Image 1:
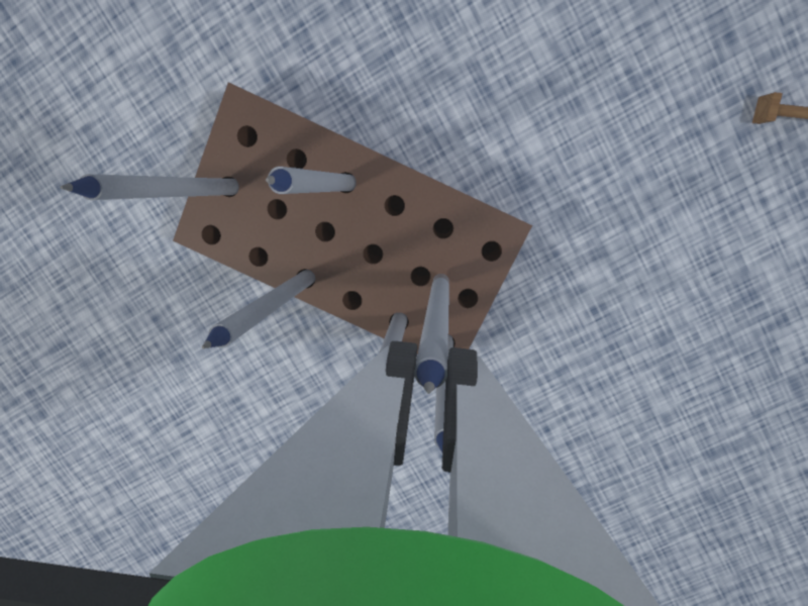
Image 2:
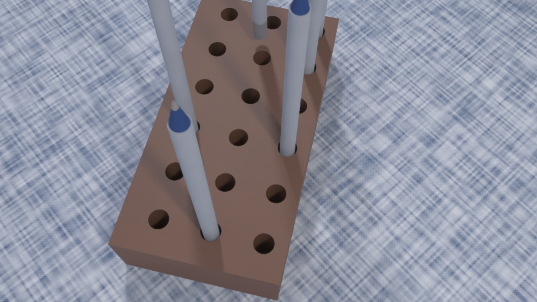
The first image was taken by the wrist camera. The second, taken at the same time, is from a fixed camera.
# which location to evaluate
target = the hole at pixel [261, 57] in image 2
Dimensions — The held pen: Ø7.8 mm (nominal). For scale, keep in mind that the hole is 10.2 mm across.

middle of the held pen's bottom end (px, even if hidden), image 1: [441, 281]
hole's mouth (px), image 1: [420, 276]
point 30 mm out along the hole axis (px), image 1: [417, 287]
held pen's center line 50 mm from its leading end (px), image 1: [438, 301]
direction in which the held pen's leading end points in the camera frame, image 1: [0.09, -0.20, 0.98]
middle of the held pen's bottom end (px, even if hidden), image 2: [260, 35]
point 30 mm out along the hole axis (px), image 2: [261, 22]
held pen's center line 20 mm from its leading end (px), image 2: [259, 11]
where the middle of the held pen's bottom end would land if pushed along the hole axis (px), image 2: [260, 43]
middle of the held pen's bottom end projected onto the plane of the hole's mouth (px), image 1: [441, 278]
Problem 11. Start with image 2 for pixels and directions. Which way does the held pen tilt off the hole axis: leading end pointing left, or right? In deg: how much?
right, 1°
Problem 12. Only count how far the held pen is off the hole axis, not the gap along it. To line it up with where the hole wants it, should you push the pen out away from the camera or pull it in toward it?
Pull in
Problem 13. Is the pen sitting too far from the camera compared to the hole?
Yes
